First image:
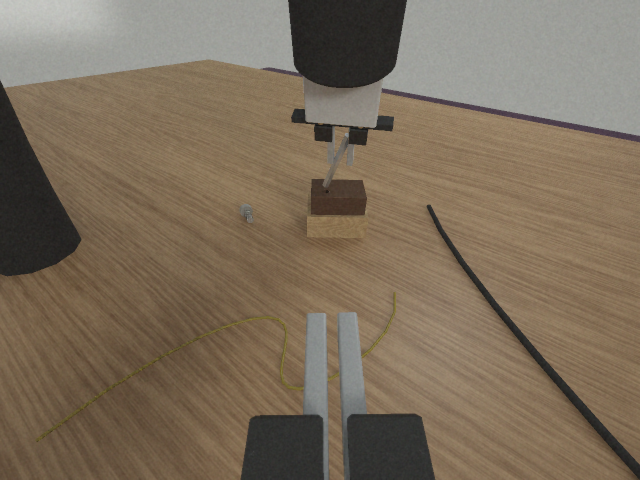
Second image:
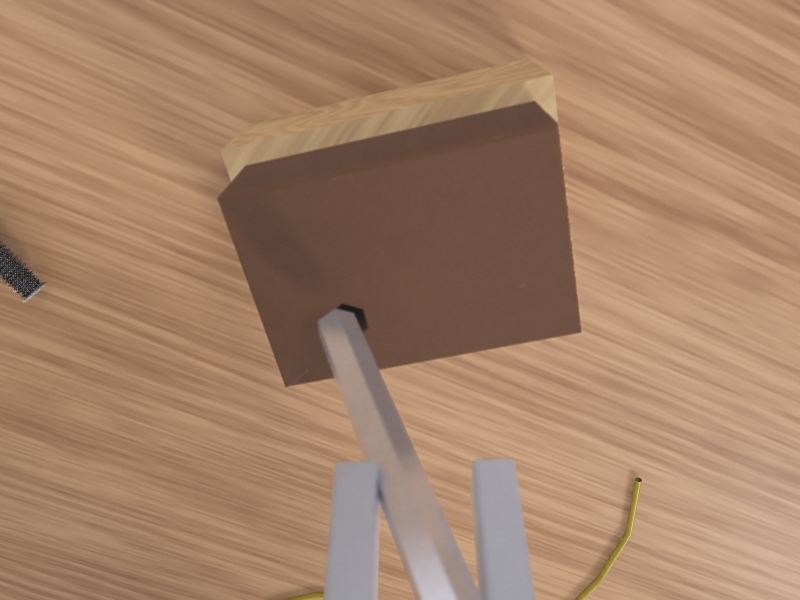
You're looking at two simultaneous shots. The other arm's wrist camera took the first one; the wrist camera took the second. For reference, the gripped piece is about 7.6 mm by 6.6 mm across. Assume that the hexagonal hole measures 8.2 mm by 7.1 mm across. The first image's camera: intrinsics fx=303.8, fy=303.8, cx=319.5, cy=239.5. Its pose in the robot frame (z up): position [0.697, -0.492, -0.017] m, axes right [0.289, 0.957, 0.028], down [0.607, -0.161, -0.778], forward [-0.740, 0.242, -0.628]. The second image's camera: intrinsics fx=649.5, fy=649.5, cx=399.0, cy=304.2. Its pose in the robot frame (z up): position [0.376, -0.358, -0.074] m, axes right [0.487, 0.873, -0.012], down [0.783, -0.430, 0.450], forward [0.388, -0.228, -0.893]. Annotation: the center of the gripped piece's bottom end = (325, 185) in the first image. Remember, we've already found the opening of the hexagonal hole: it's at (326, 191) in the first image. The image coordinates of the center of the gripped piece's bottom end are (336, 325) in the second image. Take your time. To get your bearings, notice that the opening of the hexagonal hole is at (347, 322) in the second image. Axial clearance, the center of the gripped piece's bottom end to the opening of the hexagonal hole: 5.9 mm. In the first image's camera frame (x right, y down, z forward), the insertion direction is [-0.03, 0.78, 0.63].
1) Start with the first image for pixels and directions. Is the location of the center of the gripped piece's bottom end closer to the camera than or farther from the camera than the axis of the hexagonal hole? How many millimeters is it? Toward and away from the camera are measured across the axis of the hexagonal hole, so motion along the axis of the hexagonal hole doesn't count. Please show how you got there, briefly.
The first image: tip at (325, 185), hexagonal hole at (326, 191)
The second image: tip at (336, 325), hexagonal hole at (347, 322)
Let g be the gap along the axis, d the offset away from the first image's camera, and s the offset to the right in the first image
s ≈ -0.9 mm
In the first image it looks 6.6 mm out along the axis: 0.87 g + 0.5 d = 6.6
In the second image it looks 0.8 mm out along the axis: 0.48 g - 0.82 d - 0.31 s = 0.8
Solving: g = 5.9 mm, d = 2.8 mm
Answer: farther, 2.8 mm
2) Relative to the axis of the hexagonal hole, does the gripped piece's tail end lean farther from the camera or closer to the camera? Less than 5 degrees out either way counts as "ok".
closer
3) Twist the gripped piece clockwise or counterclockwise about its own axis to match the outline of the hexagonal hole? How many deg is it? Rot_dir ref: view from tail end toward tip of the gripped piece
counterclockwise, 11 degrees
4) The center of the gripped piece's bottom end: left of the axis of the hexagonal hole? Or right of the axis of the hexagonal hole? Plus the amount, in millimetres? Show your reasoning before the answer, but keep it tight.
Tip at (325, 185), hexagonal hole at (326, 191)
Gap along the axis ≈ 5.9 mm
Pushed straight in, it lands at (325, 189)
Its miss has a component of 0.8 px left
Scale that way ≈ 0.92 px/mm
Offset = 0.8 / 0.92 = 0.9 mm
Answer: left, 0.9 mm
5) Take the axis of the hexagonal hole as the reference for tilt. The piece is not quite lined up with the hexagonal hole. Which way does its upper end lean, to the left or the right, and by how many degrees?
To the right, 17°
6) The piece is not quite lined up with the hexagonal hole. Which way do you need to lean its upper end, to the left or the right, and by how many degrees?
To the left, 17°
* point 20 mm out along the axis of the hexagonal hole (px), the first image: (326, 174)
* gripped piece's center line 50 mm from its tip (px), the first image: (342, 148)
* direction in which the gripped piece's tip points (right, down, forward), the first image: [-0.31, 0.56, 0.77]
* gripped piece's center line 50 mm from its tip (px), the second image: (436, 571)
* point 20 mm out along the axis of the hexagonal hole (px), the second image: (337, 380)
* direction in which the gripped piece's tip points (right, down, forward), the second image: [-0.32, -0.58, 0.75]
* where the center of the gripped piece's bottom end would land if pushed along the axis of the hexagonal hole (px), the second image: (339, 310)
